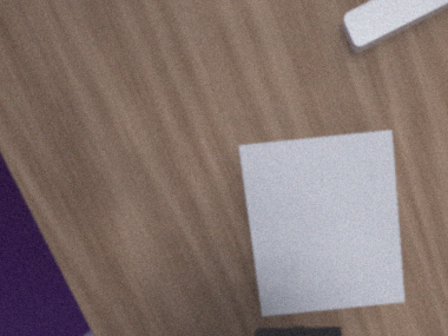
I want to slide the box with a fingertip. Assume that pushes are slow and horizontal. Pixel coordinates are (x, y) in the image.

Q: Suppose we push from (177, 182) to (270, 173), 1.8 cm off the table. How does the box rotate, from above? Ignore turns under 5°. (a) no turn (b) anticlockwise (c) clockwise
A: c
